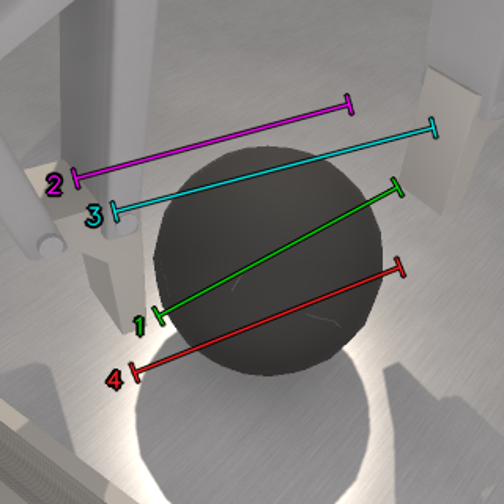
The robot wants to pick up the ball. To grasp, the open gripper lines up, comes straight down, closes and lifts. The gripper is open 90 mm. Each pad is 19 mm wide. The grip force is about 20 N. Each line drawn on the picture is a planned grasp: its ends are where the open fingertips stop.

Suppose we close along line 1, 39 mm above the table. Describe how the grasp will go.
It's held firmly, and lifts cleanly.
